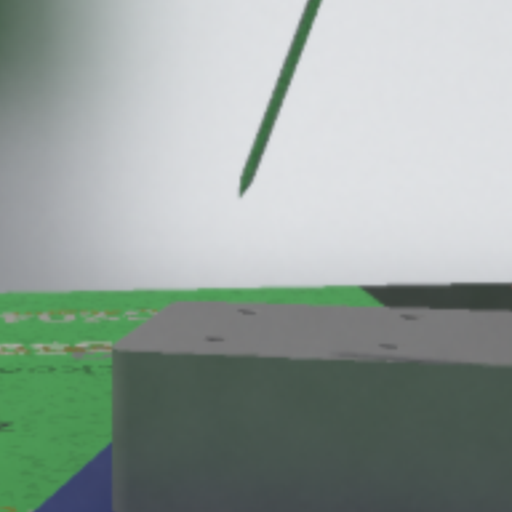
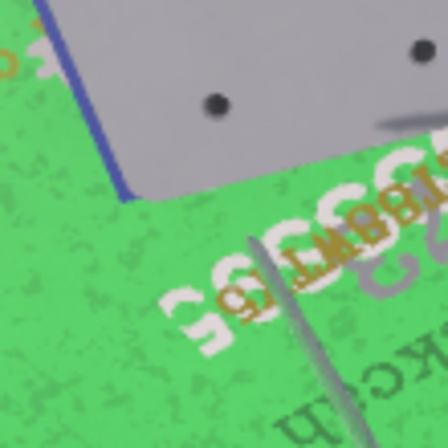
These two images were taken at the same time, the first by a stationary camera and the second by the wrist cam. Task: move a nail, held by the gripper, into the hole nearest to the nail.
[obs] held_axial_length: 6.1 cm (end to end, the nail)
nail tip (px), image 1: (239, 198)
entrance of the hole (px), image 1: (217, 339)
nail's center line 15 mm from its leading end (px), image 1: (278, 95)
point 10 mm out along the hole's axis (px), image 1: (218, 268)
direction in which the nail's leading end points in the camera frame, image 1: [-0.29, 0.86, 0.41]
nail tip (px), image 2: (248, 235)
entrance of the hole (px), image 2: (217, 107)
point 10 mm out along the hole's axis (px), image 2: (205, 148)
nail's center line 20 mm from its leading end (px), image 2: (305, 336)
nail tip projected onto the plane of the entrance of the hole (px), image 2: (267, 142)
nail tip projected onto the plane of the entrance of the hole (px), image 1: (237, 347)

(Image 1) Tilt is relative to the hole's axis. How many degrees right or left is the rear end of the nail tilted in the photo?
19° right.

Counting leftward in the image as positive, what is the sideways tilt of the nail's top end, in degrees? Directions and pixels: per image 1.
-19°

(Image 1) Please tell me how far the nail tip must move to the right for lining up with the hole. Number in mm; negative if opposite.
-2.8

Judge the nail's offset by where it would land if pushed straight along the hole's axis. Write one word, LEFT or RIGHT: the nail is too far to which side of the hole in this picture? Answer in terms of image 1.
RIGHT

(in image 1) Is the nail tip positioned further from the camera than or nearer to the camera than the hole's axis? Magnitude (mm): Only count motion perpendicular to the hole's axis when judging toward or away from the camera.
6.6 mm nearer

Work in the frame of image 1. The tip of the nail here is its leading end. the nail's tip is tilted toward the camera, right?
no

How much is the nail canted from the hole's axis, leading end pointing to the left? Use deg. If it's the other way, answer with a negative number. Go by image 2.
+21

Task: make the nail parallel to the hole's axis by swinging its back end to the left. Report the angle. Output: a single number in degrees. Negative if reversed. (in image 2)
+21
